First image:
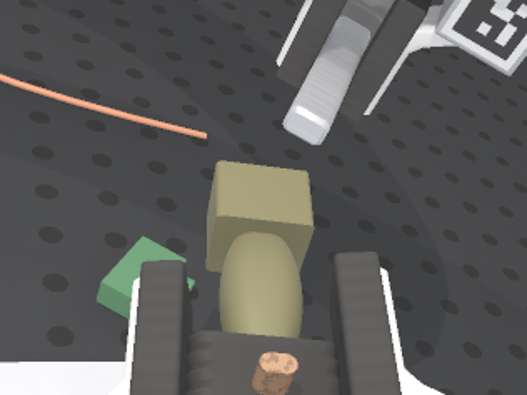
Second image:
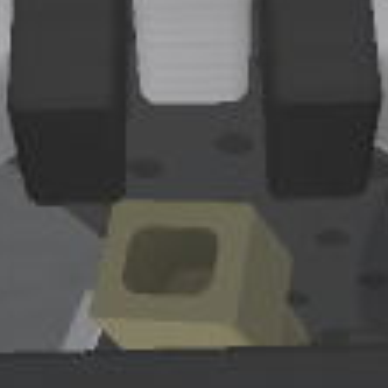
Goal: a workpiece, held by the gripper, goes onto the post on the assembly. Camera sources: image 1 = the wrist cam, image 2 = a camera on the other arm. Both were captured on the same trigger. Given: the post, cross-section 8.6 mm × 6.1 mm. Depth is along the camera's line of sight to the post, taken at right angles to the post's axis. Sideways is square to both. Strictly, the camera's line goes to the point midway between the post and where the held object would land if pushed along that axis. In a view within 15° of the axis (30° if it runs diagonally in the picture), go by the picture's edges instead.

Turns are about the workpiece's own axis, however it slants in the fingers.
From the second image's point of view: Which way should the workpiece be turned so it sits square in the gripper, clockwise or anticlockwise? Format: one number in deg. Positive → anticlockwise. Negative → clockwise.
-12

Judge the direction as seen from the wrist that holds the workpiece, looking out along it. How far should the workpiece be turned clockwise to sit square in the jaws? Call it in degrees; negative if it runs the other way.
-12

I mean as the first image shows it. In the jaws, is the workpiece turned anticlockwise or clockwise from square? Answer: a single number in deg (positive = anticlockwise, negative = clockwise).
-12

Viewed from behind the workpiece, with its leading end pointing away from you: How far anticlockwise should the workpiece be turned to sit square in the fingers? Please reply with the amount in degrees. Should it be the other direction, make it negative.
+12
